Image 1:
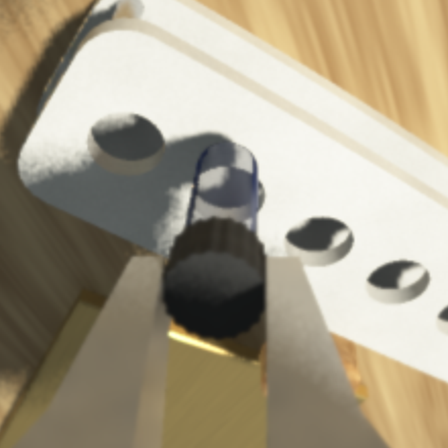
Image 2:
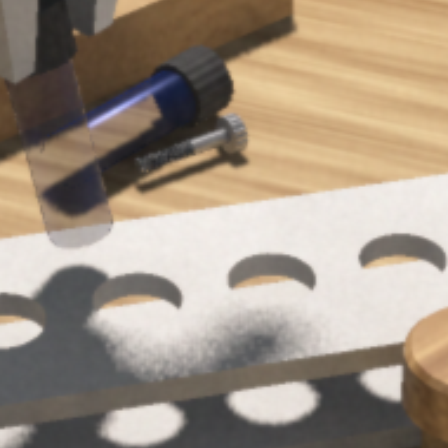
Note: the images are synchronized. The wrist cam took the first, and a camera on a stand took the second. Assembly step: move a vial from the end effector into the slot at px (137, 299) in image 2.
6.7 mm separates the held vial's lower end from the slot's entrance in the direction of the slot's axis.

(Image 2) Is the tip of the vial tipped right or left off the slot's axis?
Right
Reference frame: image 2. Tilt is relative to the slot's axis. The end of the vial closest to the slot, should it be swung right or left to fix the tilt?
It should be swung left.
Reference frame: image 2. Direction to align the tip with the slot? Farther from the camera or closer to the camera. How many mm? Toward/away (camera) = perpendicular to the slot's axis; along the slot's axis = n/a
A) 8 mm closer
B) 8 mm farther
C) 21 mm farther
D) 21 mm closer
A
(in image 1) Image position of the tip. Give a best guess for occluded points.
(227, 168)
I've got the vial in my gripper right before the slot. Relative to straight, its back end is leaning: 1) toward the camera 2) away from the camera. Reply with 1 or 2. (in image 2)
2
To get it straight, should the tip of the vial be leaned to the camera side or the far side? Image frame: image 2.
Lean it 9.1° to the far side.
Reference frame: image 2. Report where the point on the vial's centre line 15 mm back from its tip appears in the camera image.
(58, 147)
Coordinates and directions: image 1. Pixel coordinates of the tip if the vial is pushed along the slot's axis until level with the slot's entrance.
(227, 144)
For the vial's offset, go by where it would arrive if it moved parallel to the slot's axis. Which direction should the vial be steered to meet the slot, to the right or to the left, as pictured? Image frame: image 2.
It should be steered to the right.
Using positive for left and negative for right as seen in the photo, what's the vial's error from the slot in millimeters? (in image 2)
+8 mm
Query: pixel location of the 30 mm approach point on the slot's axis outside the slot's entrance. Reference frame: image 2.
(133, 135)
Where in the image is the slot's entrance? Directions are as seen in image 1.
(227, 196)
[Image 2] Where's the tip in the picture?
(81, 234)
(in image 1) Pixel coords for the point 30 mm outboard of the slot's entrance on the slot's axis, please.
(226, 321)
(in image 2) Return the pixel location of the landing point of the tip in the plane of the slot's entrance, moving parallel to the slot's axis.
(83, 268)
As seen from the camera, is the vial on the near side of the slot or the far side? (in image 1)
near
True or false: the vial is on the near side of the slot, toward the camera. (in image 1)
True
